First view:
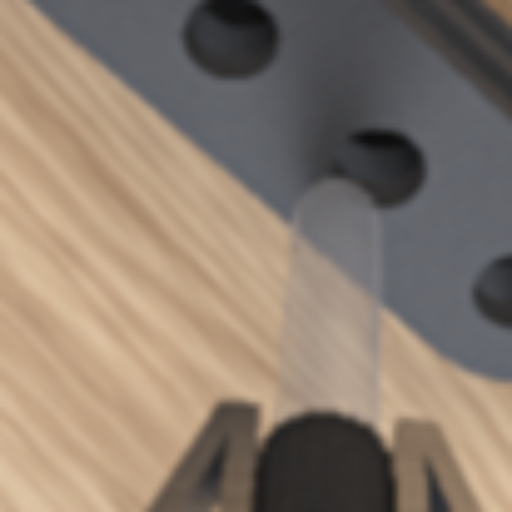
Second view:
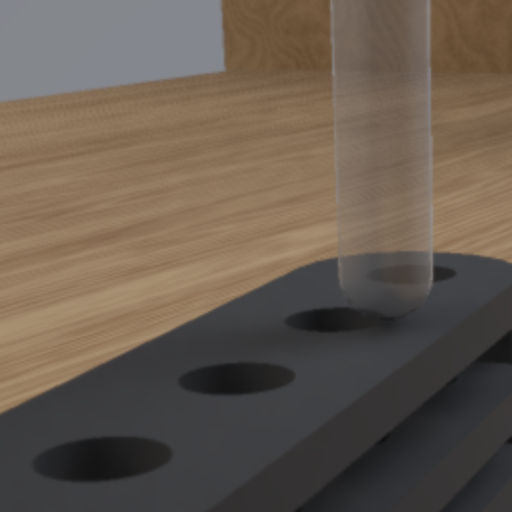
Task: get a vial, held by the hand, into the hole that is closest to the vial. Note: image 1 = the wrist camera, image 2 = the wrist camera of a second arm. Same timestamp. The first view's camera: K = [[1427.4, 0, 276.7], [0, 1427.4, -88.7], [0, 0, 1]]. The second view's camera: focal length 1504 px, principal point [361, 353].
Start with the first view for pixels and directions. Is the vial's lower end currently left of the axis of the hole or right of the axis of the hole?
left
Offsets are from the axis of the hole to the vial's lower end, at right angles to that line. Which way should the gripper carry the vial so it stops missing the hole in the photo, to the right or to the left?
It should carry it to the right.
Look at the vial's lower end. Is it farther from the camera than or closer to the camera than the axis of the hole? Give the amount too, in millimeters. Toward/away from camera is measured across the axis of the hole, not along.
farther, 4 mm
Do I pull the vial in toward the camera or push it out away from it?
Pull it in toward the camera, 4 mm.
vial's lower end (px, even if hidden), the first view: [336, 199]
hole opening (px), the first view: [379, 169]
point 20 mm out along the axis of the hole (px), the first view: [379, 266]
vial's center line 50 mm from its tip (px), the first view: [322, 504]
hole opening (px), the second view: [335, 319]
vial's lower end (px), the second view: [386, 318]
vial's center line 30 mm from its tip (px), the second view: [381, 49]
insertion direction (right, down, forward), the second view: [0.03, 0.97, 0.26]
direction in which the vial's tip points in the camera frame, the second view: [0.03, 0.97, 0.25]
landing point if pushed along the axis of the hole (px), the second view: [387, 324]
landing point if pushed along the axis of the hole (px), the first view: [337, 196]
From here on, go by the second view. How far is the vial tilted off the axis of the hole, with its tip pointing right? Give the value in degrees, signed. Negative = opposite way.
0
